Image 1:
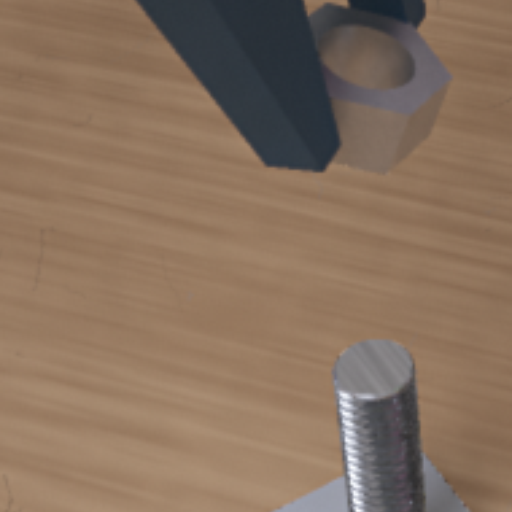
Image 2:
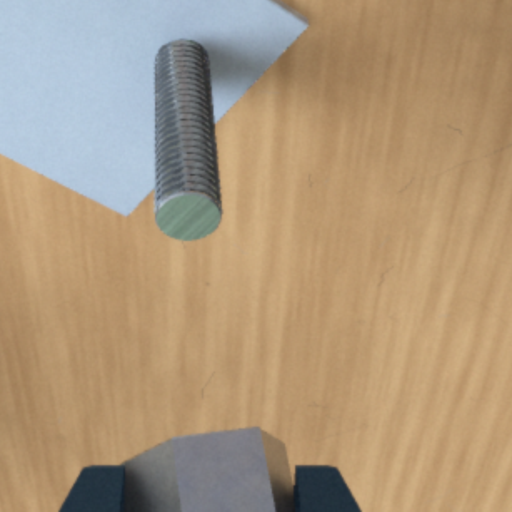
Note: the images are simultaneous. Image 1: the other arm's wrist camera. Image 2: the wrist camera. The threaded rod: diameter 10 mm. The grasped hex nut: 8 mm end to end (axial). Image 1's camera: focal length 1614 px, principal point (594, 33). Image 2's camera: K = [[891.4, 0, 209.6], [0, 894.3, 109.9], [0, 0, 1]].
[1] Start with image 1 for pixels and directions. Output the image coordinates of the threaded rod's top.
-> (373, 366)
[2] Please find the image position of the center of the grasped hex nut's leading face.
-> (345, 118)
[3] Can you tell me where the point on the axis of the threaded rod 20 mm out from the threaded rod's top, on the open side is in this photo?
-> (361, 241)
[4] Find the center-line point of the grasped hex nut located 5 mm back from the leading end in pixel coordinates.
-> (358, 82)
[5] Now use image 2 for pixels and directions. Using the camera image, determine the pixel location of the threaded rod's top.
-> (188, 218)
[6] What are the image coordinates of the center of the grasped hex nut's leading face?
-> (203, 451)
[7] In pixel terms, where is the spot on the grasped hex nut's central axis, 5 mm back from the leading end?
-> (211, 499)
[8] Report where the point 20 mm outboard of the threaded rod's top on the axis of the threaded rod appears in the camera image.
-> (193, 331)
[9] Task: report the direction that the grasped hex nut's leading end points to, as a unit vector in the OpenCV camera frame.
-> [-0.16, -0.82, 0.55]
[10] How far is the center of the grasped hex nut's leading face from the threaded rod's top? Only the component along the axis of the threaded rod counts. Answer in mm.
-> 36.9 mm
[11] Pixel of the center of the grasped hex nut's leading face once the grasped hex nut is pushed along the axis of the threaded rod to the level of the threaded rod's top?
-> (192, 214)
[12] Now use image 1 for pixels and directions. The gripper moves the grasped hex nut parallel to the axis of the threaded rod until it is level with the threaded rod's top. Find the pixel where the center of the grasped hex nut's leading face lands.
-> (369, 361)
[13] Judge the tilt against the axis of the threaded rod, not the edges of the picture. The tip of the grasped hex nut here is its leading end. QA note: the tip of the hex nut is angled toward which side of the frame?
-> Left
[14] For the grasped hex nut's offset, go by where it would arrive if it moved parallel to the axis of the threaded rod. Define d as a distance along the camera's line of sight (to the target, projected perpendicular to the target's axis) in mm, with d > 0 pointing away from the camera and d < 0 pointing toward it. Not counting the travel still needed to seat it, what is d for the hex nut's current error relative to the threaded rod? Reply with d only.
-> 0.9
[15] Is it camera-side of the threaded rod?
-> No.
